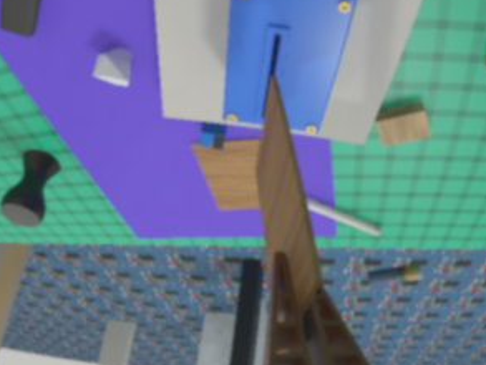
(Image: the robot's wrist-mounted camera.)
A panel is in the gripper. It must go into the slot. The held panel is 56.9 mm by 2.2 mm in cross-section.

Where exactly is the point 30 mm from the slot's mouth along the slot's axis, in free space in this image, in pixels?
[268, 121]
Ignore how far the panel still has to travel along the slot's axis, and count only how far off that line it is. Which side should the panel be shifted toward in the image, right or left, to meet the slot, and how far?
Right, 1.5 mm
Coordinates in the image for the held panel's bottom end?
[264, 126]
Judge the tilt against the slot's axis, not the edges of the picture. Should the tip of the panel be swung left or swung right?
It should be swung right.
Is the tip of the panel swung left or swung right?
It's swung left.
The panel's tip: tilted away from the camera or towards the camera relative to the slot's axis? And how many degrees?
6° away
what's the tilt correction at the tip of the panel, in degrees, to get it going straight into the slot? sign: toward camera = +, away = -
+6°
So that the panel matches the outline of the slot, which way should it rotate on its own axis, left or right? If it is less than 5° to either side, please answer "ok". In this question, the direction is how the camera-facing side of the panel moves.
ok
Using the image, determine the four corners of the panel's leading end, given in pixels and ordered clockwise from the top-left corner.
[270, 75], [276, 75], [259, 169], [254, 169]
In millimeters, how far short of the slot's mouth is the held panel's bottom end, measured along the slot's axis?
34.2 mm
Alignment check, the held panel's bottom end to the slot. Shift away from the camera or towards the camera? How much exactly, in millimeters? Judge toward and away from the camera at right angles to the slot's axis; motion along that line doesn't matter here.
0.6 mm away
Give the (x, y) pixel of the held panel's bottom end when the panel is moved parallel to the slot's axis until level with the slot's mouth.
[267, 78]
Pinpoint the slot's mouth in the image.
[270, 80]
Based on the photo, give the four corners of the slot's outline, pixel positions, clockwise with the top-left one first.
[274, 33], [281, 34], [267, 119], [261, 118]
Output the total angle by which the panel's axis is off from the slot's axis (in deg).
12
